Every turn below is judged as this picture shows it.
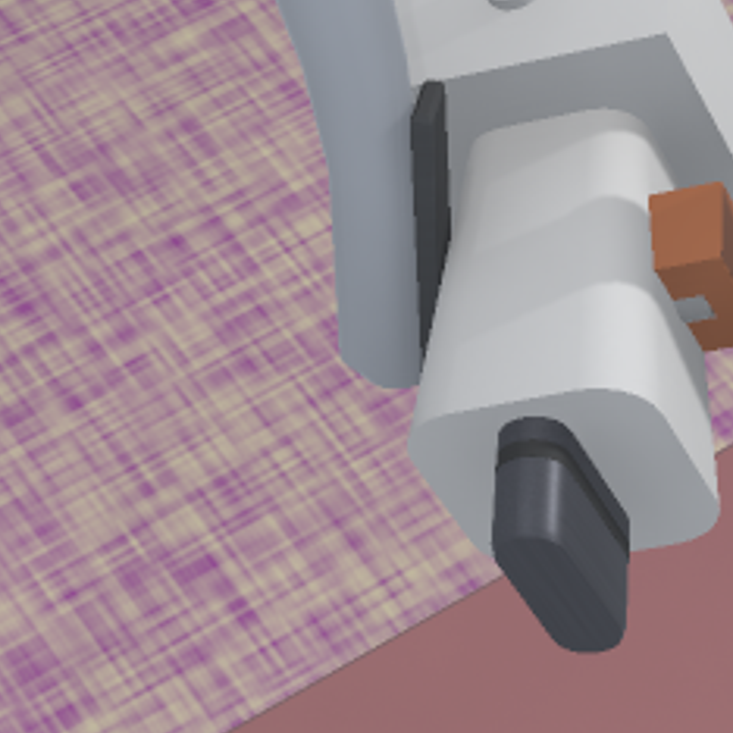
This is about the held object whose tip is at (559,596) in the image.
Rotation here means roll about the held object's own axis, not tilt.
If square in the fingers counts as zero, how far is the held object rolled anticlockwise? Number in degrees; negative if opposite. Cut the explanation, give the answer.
17.1
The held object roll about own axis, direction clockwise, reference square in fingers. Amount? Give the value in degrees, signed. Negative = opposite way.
-17.1
